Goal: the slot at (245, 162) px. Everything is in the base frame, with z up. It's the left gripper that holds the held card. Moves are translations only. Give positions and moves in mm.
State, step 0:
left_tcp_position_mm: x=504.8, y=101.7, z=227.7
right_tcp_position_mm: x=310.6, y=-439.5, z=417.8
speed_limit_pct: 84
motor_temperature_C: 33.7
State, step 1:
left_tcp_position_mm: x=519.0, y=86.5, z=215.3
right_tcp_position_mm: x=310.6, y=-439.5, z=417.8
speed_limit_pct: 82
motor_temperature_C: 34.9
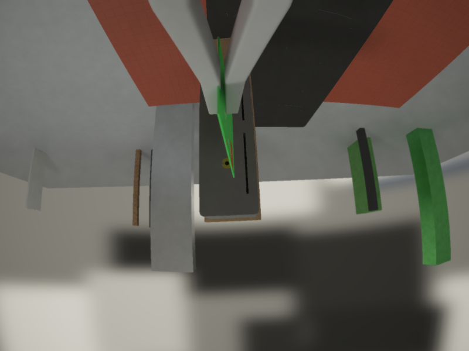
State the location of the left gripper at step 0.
x=504.8, y=101.7, z=227.7
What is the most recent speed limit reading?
82%
